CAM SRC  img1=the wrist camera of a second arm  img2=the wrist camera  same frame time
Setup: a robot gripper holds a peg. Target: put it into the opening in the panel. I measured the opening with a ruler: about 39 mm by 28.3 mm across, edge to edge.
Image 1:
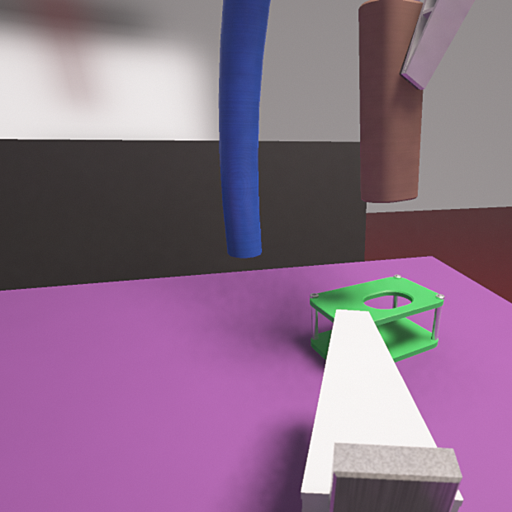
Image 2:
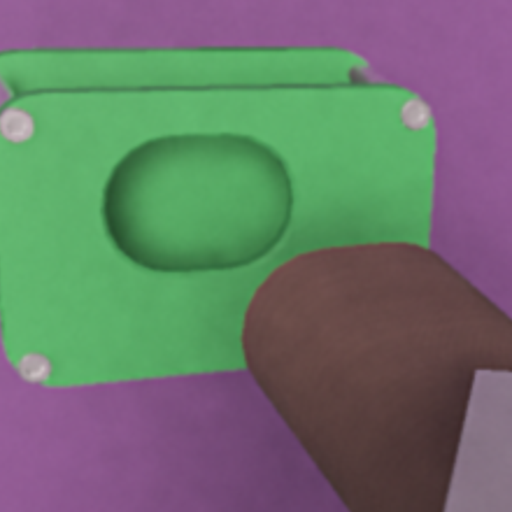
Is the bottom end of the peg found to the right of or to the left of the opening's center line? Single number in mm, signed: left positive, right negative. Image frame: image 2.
-7.5
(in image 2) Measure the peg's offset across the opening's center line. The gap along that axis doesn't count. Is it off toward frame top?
Yes
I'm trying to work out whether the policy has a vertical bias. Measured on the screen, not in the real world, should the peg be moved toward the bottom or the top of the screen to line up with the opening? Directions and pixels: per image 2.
Bottom
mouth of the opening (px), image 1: (387, 299)
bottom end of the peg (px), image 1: (389, 198)
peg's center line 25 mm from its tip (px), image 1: (390, 157)
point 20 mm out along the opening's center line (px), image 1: (389, 273)
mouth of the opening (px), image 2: (202, 207)
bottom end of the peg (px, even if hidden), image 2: (353, 322)
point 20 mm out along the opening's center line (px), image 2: (227, 238)
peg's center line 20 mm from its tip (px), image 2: (399, 373)
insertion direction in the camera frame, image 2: [-0.41, -0.45, 0.80]
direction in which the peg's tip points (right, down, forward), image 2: [-0.44, -0.47, 0.77]
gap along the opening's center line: 73.3 mm
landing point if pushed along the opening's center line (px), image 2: (237, 191)
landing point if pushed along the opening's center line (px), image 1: (382, 302)
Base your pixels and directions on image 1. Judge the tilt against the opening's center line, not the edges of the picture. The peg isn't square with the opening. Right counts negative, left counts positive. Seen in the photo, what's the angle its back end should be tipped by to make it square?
-3°
